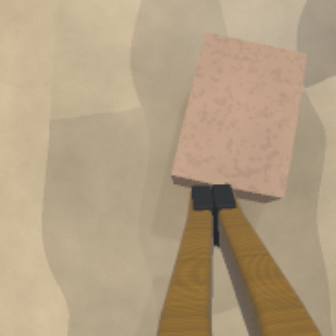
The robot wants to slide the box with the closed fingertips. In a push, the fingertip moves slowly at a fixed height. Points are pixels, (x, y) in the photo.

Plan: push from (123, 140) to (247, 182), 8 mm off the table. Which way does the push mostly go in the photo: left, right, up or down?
right

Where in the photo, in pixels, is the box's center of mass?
(237, 123)

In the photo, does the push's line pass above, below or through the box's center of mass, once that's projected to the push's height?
Below it

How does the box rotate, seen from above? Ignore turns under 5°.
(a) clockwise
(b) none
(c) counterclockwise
c
